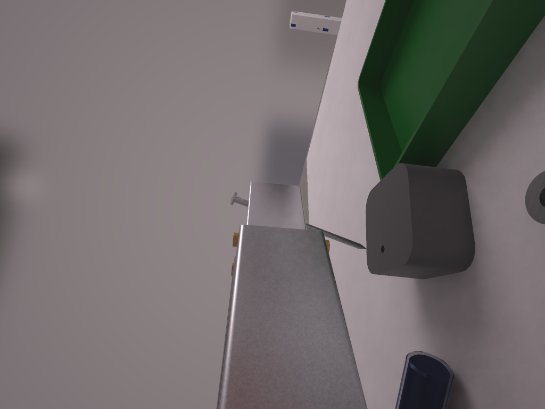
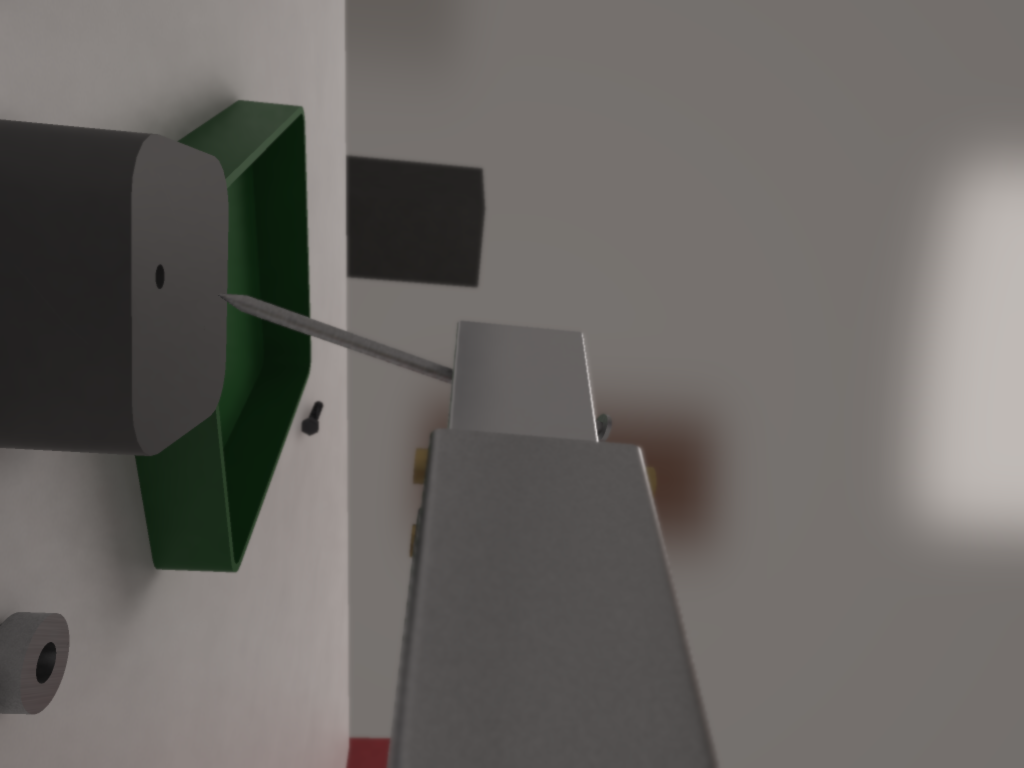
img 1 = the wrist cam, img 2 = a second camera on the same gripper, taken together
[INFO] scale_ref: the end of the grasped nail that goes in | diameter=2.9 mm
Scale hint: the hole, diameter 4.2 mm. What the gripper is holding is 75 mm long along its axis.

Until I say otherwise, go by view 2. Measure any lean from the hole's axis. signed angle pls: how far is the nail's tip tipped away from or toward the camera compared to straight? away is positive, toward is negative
-11°
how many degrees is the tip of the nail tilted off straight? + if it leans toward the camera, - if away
+11°
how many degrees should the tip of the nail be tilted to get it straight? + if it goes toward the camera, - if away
-11°
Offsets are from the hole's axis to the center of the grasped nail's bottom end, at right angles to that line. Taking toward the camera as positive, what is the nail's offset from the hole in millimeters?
1 mm
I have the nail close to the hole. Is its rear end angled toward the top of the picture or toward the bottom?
Bottom
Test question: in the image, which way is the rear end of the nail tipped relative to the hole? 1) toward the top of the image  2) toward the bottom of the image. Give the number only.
2
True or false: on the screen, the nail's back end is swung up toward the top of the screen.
False
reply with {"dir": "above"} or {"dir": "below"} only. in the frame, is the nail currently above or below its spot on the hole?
{"dir": "below"}
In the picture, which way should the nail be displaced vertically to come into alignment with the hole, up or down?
Up
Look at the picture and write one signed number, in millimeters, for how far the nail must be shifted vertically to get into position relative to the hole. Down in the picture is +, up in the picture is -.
-2 mm
